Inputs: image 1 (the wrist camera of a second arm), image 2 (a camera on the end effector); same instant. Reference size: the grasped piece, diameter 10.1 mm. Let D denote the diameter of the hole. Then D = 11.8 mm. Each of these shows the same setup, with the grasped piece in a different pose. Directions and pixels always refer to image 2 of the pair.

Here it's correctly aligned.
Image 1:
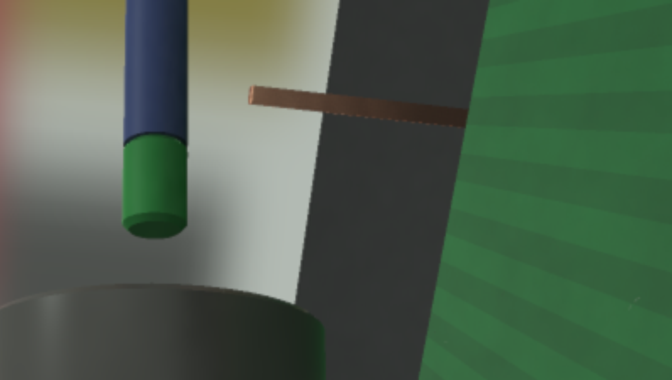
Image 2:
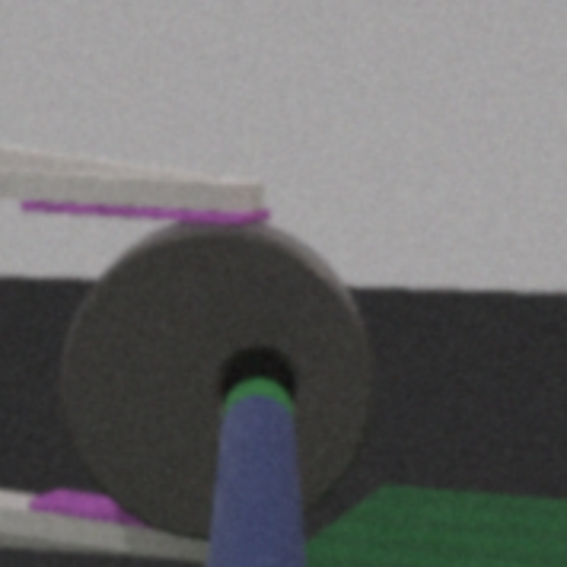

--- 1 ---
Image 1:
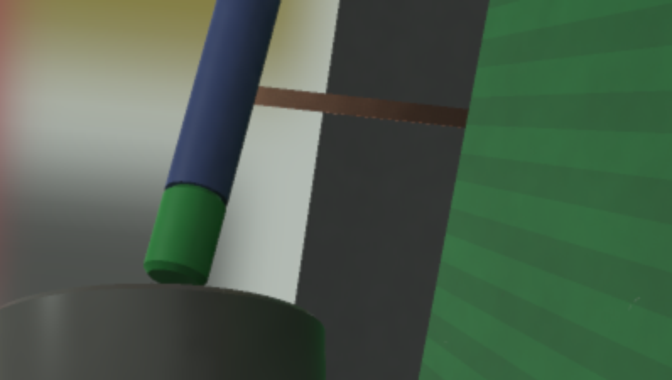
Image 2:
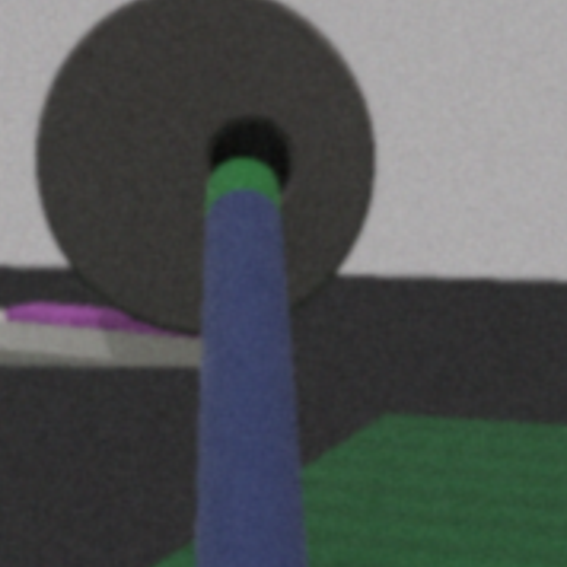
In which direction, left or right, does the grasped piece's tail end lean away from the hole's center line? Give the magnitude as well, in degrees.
1 degree right
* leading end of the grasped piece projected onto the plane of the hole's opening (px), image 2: (243, 188)

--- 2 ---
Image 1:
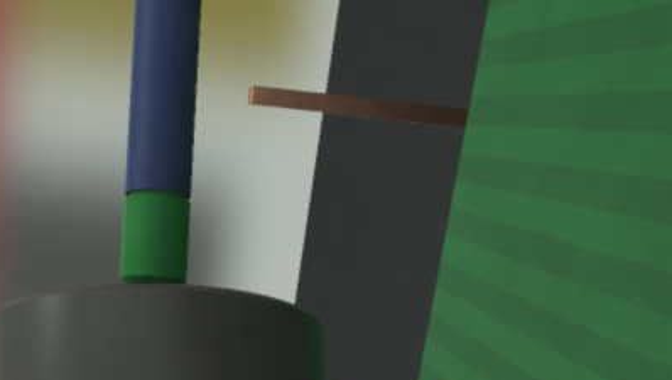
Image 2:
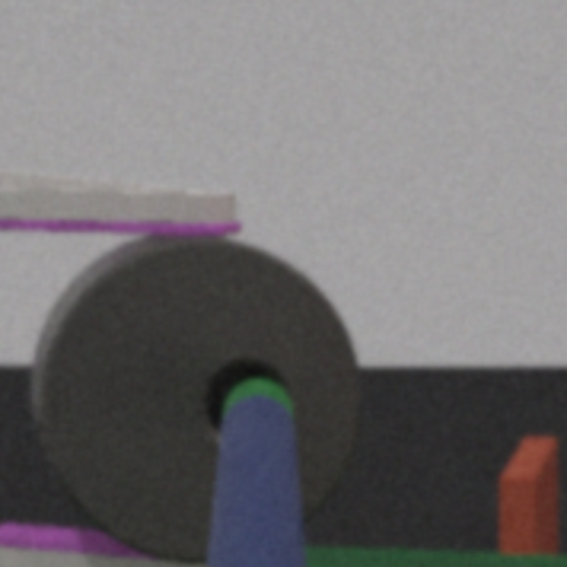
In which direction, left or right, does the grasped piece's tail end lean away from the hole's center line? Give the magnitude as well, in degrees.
10 degrees left
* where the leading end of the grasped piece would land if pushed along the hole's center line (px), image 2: (248, 404)
